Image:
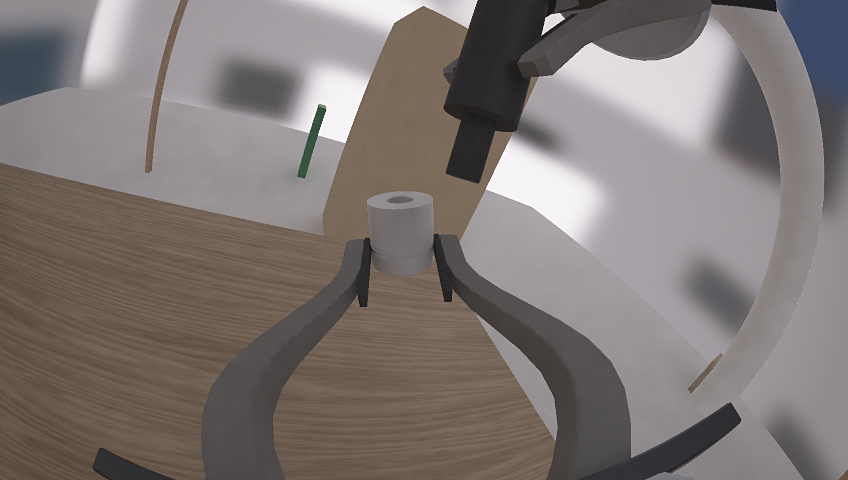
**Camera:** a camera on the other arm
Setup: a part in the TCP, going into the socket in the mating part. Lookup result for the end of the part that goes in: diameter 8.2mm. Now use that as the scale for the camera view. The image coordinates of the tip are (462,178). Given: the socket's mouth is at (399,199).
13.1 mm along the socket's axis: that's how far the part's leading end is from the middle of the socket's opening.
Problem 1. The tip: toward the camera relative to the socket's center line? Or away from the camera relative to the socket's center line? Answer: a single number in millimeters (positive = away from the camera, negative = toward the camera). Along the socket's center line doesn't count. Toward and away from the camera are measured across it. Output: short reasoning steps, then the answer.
Tip at (462,178), socket at (399,199)
Gap along the axis ≈ 13.1 mm
Pushed straight in, it lands at (461,231)
Its miss has a component of 33.0 px toward the camera
Scale that way ≈ 1.09 px/mm
Offset = 33.0 / 1.09 = 30.3 mm
Answer: -30.3
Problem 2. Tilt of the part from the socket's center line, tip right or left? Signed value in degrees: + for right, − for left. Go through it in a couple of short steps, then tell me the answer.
Tip at (462,178)
30 mm back along its center line: (496,61)
If it were straight, that would be at (461,46)
The difference has a component of 39.2 px right
At about 4.35 px/mm, that's 39.2 / 4.35 = 9.0 mm
Its tail end leans asin(9.0 / 30) = 17° that way, so its tip points left
Answer: -17
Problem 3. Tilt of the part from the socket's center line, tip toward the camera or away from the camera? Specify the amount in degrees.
12 degrees toward
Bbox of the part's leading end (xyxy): [445, 173, 478, 183]
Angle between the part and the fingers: 33 degrees
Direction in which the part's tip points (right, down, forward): [-0.28, 0.94, 0.19]
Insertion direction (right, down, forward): [0.02, 0.92, 0.40]
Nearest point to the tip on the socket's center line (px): (398,160)
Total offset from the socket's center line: 34.8 mm
